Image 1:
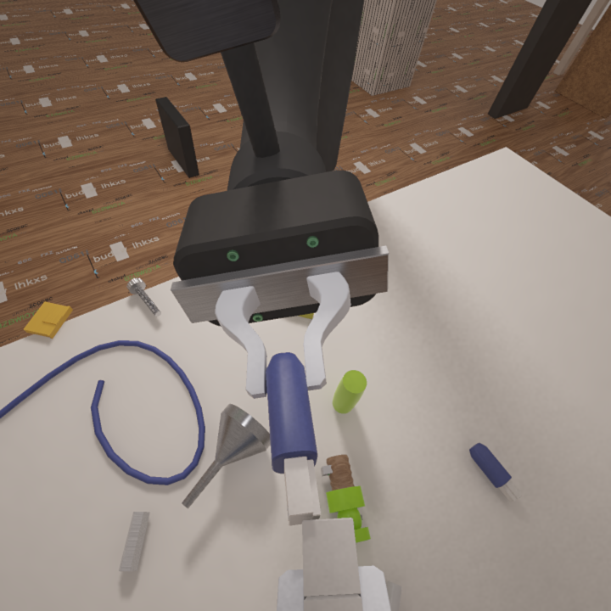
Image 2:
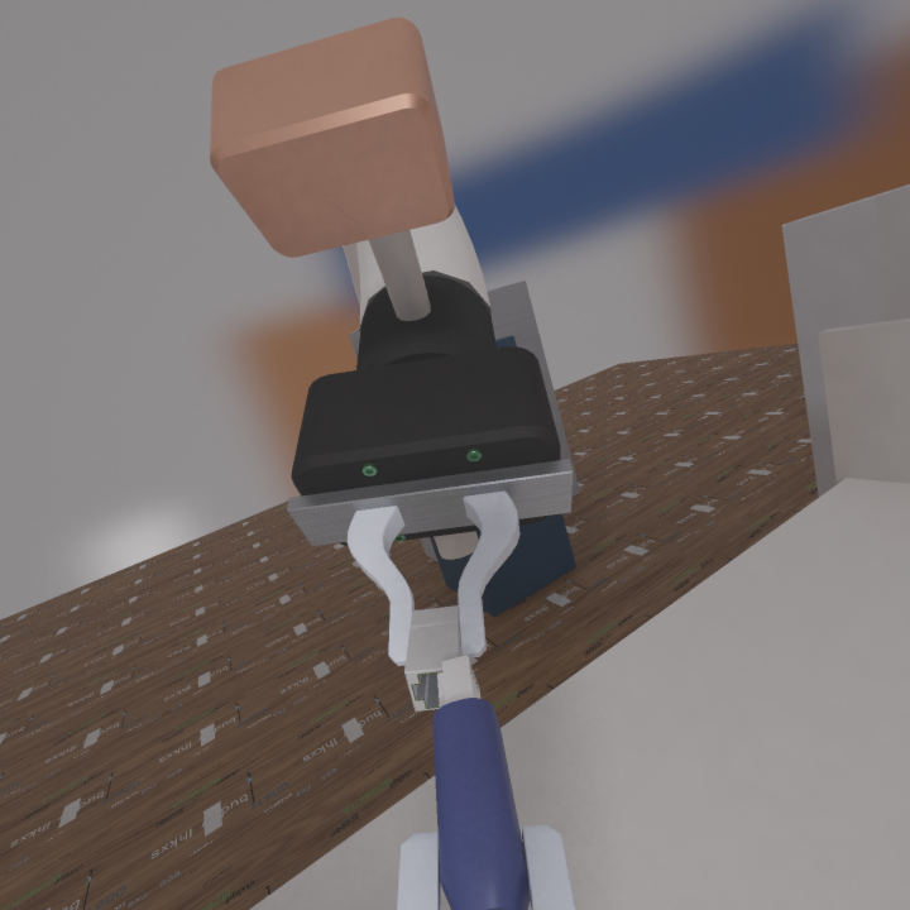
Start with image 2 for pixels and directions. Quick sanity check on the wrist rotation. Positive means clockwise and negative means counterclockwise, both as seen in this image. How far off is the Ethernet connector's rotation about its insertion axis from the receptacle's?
-6°
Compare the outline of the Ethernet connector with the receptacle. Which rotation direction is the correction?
Clockwise
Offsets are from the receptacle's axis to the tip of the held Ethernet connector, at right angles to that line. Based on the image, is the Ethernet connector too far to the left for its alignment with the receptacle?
No
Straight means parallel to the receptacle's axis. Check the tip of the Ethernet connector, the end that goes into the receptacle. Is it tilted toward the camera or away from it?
Away from it
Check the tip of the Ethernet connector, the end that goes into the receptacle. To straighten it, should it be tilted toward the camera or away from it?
Toward the camera
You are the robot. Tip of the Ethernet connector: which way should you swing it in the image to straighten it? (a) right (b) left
a
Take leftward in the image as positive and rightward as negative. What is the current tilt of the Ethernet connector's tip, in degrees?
6°
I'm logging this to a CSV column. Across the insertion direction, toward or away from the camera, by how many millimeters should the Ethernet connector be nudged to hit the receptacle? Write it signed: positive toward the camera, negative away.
-6.5
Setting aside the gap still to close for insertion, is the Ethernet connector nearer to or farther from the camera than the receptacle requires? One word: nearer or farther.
nearer
